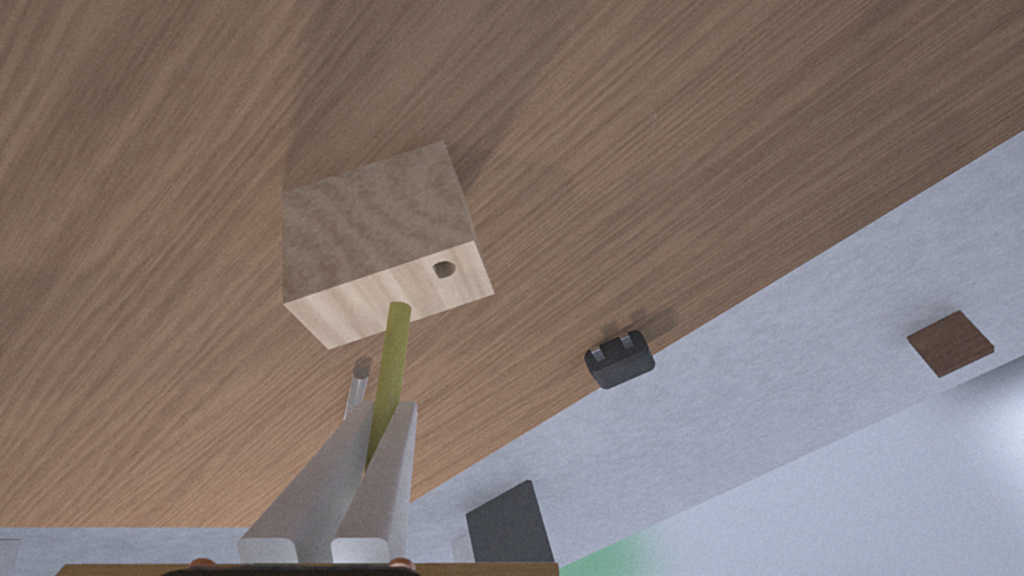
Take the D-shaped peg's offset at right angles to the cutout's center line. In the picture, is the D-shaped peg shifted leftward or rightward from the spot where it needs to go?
It's shifted leftward.
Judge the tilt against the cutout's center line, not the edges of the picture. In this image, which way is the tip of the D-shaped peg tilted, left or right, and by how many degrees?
Right, 15 degrees
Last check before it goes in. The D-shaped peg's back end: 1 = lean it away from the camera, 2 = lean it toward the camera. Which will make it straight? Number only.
2
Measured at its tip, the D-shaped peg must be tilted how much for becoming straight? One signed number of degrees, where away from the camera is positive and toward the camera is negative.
+4°
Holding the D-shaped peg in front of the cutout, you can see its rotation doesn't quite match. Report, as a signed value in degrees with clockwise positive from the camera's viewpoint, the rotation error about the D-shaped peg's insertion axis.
+11 degrees
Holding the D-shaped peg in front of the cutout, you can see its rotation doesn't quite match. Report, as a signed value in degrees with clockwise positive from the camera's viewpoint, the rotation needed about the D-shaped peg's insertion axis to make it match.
-11 degrees
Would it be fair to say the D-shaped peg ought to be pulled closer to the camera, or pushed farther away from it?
pushed
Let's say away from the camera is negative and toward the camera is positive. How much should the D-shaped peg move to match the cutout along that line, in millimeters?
-3 mm
